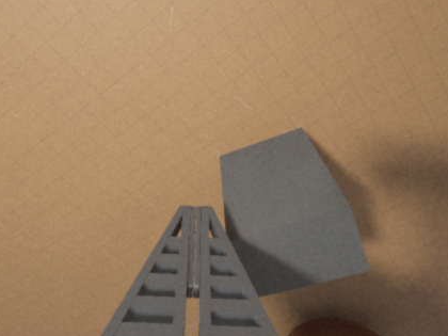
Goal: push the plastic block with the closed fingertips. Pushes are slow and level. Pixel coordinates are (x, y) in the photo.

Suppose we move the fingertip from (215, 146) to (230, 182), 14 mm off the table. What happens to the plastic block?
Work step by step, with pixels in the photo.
In the photo, it goes mostly down.
The center of mass is at (282, 203). Projected to the push's height, it's at (275, 183).
The push's line passes left of the center of mass.
Pushing down, left of the center of mass, turns it counterclockwise.
Answer: It slides, and turns counterclockwise by about 15° (seen from above).
